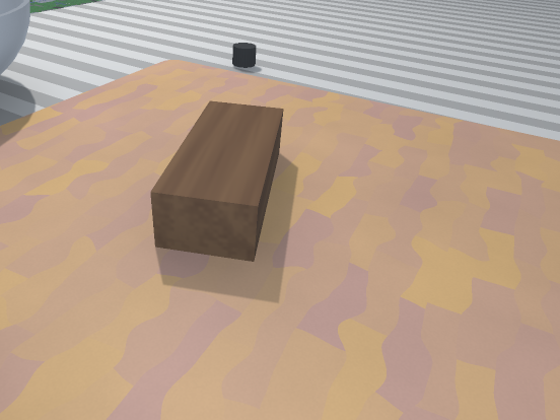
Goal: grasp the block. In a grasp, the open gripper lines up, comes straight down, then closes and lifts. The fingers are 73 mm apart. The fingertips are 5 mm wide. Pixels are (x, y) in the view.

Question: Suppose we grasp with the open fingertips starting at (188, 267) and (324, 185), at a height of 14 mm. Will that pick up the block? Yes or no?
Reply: No
